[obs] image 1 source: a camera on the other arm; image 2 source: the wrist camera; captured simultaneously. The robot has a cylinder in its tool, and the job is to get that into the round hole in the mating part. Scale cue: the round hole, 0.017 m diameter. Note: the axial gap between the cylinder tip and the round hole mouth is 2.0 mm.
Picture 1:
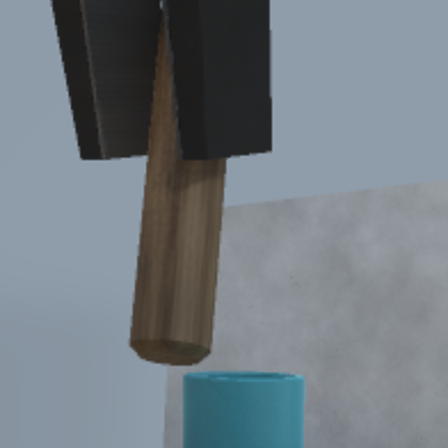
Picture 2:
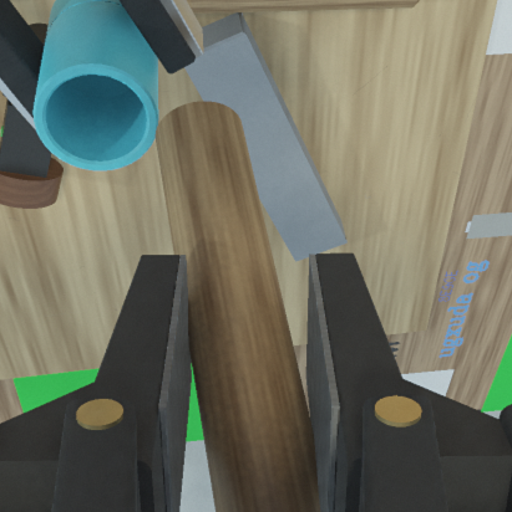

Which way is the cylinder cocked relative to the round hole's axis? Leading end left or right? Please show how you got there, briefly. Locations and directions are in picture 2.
Leading end at (197, 125)
50 mm back along its center line: (248, 382)
If it were straight, that would be at (211, 333)
The difference has a component of 43.4 px right
At about 7.36 px/mm, that's 43.4 / 7.36 = 5.9 mm
Its back end leans asin(5.9 / 50) = 7° that way, so its leading end points left
Answer: Left
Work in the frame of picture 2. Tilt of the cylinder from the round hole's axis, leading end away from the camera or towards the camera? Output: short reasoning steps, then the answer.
If it were straight, the cylinder would be seen about 32° from end-on
It's seen about 46° from end-on
Its back end leans 46 - 32 = 14° away from the camera, so its leading end points towards the camera
Answer: Towards
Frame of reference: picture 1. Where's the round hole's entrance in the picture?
(244, 374)
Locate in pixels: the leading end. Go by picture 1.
(169, 359)
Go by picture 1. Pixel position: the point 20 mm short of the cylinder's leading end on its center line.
(178, 255)
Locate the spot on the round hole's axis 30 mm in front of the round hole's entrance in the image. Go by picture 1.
(247, 198)
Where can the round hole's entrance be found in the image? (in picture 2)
(96, 121)
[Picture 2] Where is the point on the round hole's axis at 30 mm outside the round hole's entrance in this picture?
(87, 231)
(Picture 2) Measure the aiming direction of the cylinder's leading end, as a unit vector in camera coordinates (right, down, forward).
[-0.18, -0.84, 0.52]
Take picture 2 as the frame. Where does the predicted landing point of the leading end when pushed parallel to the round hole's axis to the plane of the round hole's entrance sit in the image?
(197, 118)
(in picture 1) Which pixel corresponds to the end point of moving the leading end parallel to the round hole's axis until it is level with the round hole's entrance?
(169, 369)
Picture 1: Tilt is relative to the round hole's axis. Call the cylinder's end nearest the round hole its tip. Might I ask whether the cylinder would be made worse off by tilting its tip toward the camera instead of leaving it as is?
Yes
